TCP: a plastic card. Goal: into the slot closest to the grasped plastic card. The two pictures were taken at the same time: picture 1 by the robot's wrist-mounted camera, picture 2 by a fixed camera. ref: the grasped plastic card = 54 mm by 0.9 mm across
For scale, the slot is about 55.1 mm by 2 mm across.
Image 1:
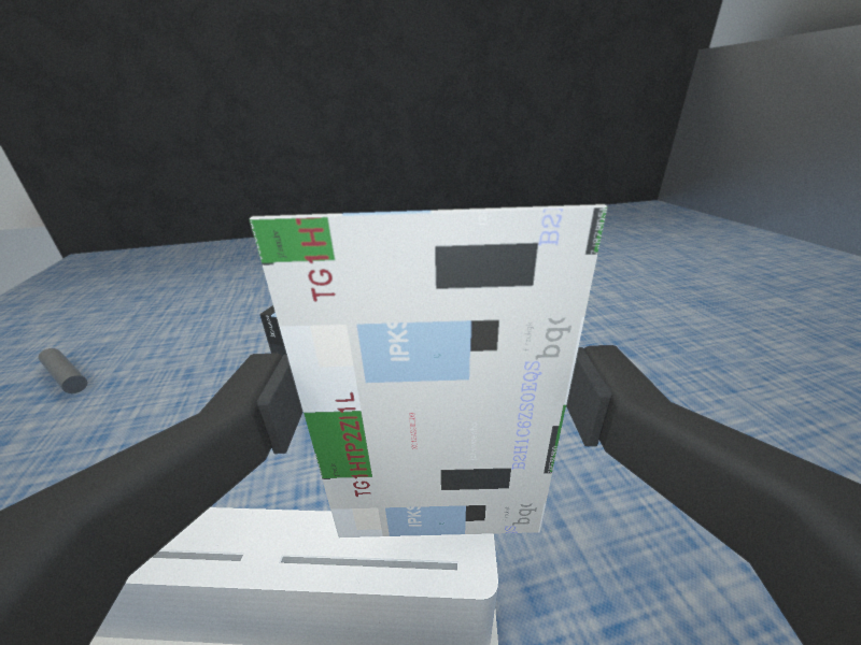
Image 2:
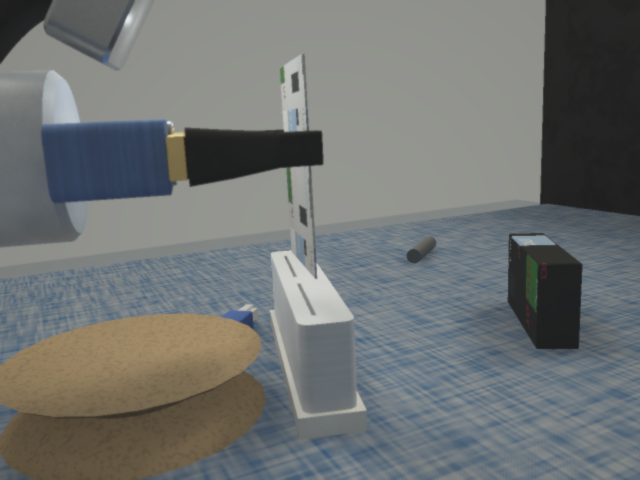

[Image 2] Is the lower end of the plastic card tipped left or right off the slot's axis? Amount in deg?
0 degrees
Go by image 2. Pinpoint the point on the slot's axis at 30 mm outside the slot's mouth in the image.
[302, 236]
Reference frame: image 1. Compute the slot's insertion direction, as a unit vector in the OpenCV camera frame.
[0.03, 0.86, 0.50]
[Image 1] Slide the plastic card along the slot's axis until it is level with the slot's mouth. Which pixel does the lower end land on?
[439, 575]
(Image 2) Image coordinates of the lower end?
[303, 264]
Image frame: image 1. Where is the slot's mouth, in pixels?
[368, 562]
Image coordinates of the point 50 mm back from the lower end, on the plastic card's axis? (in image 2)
[296, 149]
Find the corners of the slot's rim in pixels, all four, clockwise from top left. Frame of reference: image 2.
[296, 283], [300, 282], [316, 314], [311, 315]
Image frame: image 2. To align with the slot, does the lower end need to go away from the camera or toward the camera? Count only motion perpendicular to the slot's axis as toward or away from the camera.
away
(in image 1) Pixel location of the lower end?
[438, 533]
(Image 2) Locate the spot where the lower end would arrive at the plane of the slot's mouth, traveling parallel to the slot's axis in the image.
[305, 312]
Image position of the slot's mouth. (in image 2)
[305, 297]
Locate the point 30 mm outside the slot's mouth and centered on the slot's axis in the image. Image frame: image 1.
[356, 502]
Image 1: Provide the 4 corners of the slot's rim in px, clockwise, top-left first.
[283, 555], [456, 562], [456, 569], [281, 562]
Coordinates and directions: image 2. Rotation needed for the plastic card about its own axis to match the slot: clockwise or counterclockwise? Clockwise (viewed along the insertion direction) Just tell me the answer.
clockwise
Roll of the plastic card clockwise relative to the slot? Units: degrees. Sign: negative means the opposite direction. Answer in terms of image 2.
-3
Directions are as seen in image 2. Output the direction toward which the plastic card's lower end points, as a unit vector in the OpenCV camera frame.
[0.05, 0.98, 0.20]
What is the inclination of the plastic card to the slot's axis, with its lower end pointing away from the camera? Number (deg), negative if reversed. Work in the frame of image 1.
0
